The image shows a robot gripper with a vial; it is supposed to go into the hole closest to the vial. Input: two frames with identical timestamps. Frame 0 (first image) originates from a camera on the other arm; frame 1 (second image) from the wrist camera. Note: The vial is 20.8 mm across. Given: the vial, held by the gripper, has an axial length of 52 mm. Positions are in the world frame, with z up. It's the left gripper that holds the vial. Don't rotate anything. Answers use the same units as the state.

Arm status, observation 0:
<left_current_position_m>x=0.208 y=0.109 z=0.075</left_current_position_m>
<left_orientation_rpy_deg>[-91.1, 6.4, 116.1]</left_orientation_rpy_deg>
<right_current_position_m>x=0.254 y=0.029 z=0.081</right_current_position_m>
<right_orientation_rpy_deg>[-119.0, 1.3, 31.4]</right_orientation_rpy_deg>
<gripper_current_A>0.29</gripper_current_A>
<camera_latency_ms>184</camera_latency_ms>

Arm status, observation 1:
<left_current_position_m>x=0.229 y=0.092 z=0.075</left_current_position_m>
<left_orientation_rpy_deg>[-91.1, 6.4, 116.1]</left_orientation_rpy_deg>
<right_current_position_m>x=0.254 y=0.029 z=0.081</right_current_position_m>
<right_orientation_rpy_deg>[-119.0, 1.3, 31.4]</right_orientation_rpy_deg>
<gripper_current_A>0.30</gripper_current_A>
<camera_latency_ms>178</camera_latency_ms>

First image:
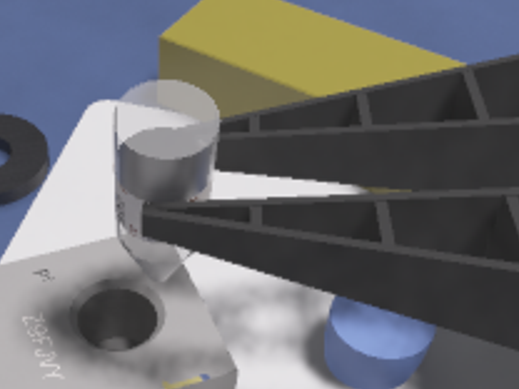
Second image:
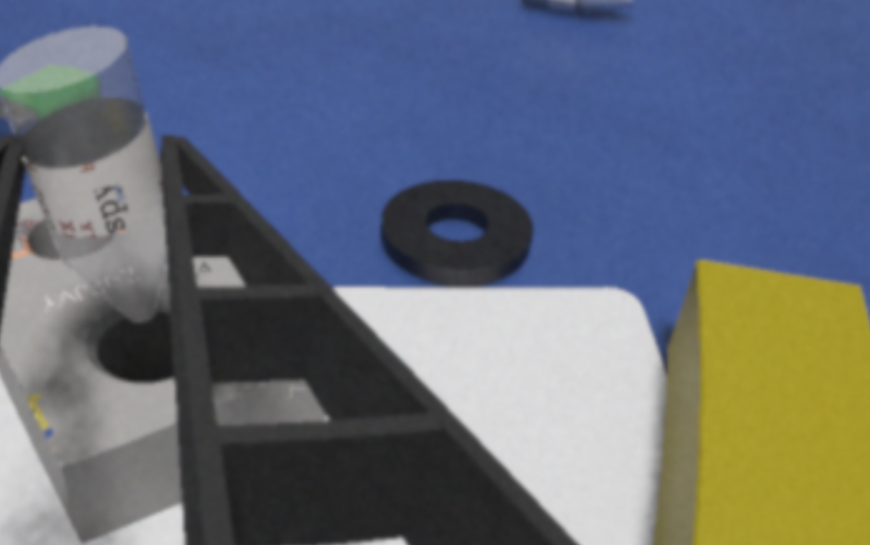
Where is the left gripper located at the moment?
x=0.229 y=0.092 z=0.075

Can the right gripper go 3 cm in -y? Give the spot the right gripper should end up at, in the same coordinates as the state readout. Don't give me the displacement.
x=0.254 y=-0.001 z=0.081

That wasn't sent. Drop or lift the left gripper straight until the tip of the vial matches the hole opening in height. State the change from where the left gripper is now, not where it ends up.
x=0.000 y=0.000 z=-0.016
